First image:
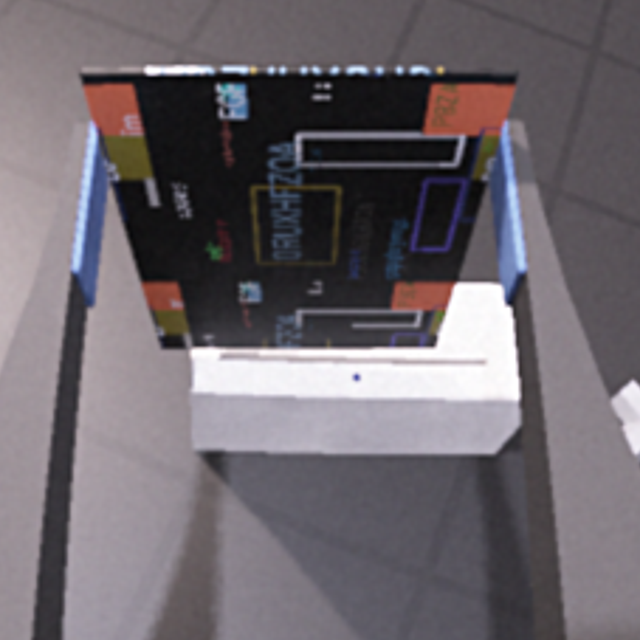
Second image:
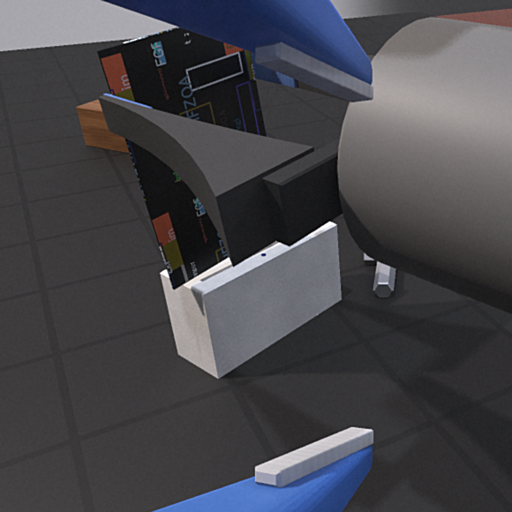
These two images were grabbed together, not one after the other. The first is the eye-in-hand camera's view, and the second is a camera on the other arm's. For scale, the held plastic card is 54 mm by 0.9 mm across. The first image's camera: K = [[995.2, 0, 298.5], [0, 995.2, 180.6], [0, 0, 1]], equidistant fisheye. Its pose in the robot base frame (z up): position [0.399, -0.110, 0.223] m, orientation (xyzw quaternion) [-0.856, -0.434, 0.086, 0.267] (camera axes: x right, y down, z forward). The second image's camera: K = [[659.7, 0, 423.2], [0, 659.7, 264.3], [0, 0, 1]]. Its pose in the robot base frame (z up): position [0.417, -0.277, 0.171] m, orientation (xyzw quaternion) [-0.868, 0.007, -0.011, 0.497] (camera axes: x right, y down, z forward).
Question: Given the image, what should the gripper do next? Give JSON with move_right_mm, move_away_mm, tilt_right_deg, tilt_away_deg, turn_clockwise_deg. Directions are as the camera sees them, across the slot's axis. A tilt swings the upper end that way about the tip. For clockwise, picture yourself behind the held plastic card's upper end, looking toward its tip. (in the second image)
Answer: {"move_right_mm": 9.8, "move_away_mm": 6.5, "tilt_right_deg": 4, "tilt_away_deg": 3, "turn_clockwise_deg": 0}
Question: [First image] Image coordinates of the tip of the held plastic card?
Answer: (298, 348)
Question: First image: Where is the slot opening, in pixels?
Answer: (356, 360)
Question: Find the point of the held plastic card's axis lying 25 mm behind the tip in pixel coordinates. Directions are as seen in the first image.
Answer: (298, 292)
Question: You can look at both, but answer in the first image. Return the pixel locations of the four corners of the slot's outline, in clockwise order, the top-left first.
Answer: (220, 351), (486, 358), (487, 367), (220, 360)
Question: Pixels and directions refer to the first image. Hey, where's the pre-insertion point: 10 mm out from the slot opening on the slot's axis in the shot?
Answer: (363, 341)
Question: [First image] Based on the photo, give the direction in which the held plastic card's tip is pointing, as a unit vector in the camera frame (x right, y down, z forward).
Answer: [0.00, 0.54, 0.84]
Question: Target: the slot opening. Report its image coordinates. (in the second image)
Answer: (257, 252)
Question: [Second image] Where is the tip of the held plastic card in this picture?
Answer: (231, 255)
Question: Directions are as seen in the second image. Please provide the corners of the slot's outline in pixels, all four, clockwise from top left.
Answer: (200, 279), (303, 227), (307, 228), (203, 281)
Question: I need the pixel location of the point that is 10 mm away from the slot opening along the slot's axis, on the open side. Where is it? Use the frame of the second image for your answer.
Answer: (254, 230)
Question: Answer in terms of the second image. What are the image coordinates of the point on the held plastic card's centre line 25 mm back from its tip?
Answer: (217, 198)
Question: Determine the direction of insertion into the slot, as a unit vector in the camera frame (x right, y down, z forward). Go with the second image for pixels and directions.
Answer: [-0.01, 0.86, 0.51]
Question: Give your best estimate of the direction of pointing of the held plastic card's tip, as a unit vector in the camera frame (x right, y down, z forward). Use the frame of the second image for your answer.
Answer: [0.04, 0.83, 0.56]
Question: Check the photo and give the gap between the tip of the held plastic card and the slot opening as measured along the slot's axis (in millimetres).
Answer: 3.7 mm
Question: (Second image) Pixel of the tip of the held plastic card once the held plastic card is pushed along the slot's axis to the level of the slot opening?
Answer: (233, 263)
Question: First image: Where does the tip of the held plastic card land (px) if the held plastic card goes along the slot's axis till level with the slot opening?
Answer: (297, 356)
